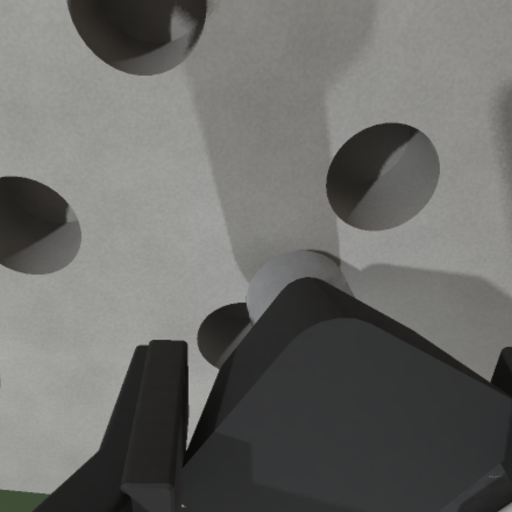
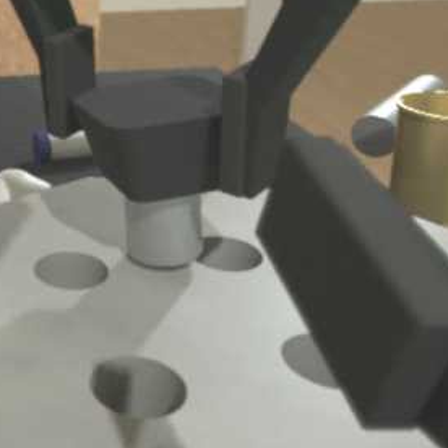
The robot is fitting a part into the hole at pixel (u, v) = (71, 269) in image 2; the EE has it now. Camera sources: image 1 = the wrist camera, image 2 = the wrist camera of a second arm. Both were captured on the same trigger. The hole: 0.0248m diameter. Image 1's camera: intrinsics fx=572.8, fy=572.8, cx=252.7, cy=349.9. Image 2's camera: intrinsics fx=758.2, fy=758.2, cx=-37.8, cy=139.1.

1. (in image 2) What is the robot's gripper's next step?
Swing the part's rear end 6° right and 3° toward the camera, pivoting on its tip. Shift the part 30.2 mm left and 12.5 mm toward the camera. Then guide it straight in.
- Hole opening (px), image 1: x=382, y=180
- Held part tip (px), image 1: x=295, y=292
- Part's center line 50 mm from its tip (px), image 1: x=352, y=448
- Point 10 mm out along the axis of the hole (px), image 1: x=392, y=200
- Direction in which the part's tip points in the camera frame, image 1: [-0.15, -0.63, 0.76]
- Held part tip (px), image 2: x=164, y=250
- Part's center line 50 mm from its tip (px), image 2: x=157, y=107
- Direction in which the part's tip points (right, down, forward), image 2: [0.12, 0.95, 0.28]
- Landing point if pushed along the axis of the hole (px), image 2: x=164, y=258
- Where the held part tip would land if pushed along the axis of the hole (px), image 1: x=294, y=285
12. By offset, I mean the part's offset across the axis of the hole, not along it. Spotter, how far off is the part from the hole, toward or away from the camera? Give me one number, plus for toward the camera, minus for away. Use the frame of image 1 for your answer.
-19.7 mm
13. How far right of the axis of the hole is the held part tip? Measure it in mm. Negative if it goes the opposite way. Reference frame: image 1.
-26.1
